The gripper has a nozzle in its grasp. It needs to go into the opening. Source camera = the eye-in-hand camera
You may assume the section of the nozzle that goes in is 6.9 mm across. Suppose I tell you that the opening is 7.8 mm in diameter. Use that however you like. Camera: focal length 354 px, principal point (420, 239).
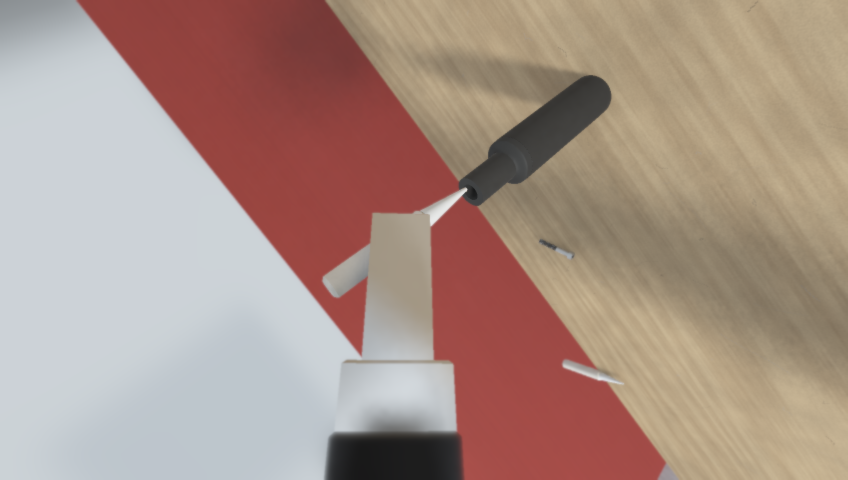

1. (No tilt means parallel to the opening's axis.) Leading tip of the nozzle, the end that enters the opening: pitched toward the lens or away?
Toward the lens
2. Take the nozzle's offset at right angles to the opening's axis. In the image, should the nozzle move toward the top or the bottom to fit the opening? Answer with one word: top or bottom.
bottom
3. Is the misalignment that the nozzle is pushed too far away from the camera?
No
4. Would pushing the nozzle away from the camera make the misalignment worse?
No
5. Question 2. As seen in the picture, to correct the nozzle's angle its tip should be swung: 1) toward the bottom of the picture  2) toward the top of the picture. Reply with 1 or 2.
2
